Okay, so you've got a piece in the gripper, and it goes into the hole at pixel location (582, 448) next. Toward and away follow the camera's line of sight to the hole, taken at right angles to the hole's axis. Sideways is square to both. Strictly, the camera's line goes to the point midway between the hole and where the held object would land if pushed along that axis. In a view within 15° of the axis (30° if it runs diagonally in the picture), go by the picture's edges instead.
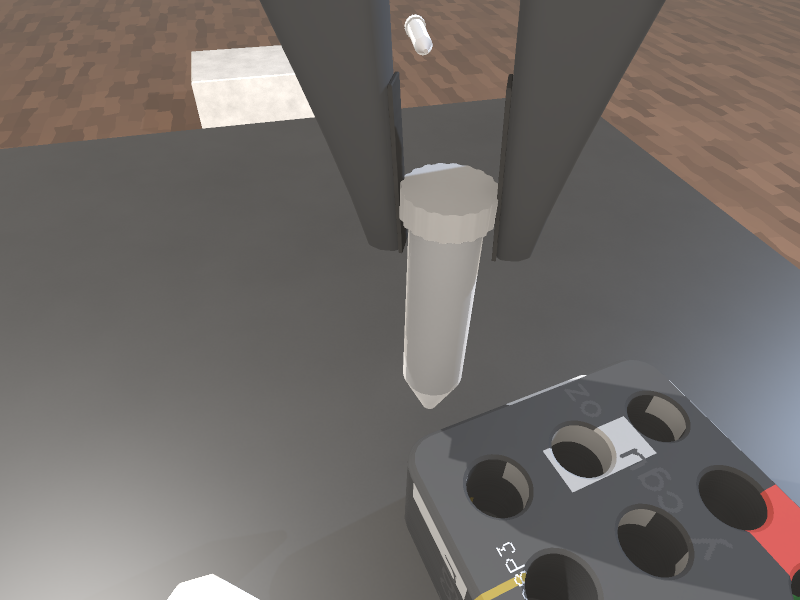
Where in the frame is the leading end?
[429, 403]
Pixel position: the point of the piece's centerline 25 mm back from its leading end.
[435, 341]
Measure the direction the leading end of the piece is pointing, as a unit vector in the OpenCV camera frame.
[-0.02, 0.73, 0.68]
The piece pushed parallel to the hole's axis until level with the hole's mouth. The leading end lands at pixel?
[428, 409]
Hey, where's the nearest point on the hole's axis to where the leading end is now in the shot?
[585, 442]
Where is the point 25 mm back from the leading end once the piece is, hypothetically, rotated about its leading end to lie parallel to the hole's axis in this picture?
[435, 341]
